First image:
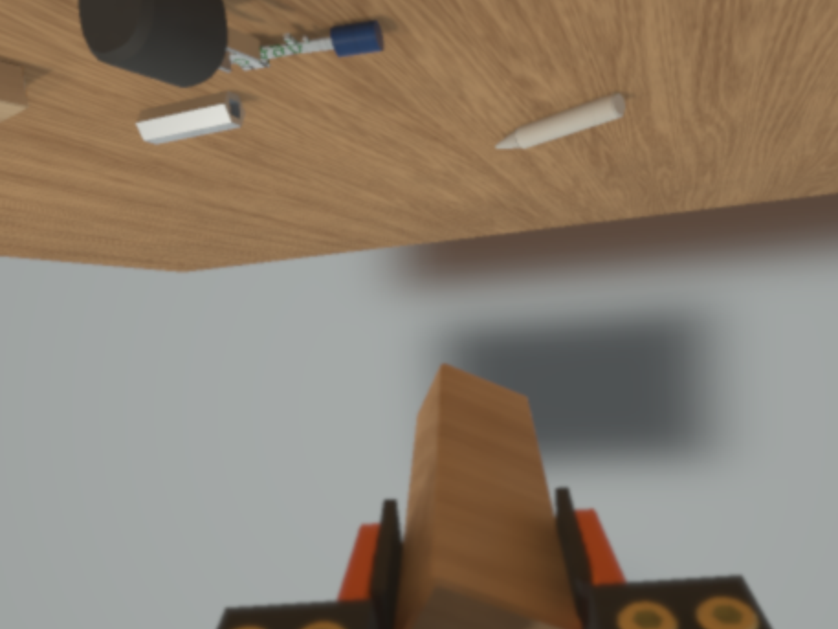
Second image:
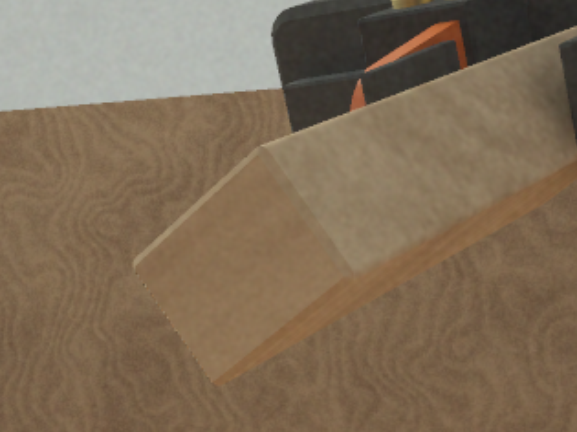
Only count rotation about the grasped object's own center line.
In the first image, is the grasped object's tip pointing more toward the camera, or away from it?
Away

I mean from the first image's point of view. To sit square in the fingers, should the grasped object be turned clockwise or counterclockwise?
Counterclockwise
